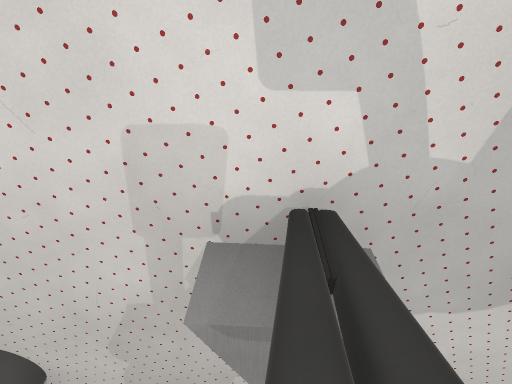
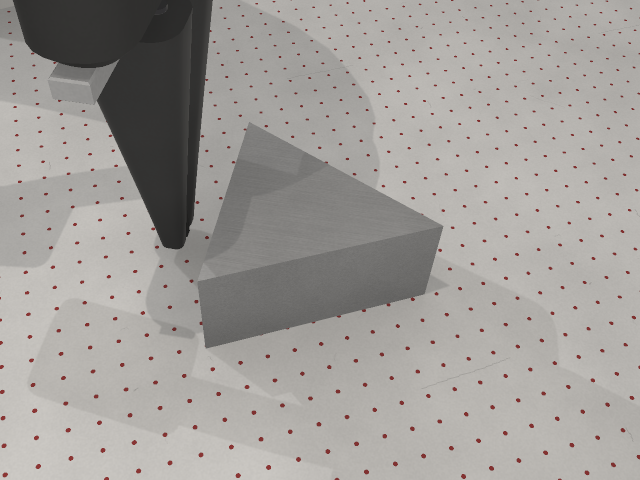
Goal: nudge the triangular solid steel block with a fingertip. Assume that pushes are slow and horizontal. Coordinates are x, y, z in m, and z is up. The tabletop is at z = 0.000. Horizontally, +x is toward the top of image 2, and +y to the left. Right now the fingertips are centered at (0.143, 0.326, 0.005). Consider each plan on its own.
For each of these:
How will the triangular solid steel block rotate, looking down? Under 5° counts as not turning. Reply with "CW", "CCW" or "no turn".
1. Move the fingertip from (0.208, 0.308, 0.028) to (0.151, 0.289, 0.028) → CCW
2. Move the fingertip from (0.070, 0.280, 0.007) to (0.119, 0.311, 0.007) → CW
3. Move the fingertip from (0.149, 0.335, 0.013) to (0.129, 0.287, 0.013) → no turn
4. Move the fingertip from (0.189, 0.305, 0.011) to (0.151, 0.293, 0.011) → CCW
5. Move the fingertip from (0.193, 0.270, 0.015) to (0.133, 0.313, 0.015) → CCW
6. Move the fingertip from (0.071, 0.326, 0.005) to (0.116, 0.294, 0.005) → CW
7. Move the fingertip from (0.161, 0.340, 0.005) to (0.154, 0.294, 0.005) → CW
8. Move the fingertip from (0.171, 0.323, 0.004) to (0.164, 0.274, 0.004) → CW
